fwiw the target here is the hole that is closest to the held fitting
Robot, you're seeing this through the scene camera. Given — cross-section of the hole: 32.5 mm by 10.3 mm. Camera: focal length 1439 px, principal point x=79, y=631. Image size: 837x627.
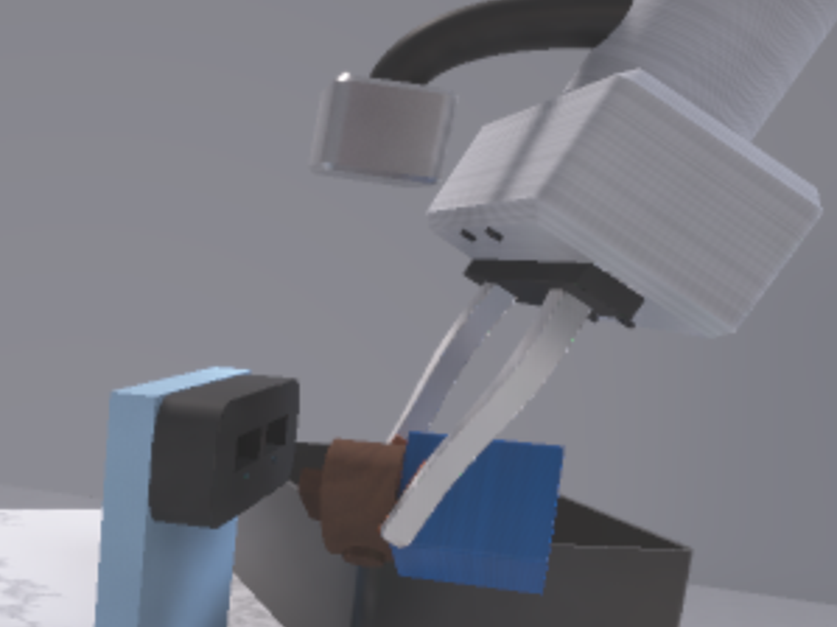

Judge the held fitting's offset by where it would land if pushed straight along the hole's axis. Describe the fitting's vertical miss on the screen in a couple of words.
Too far down
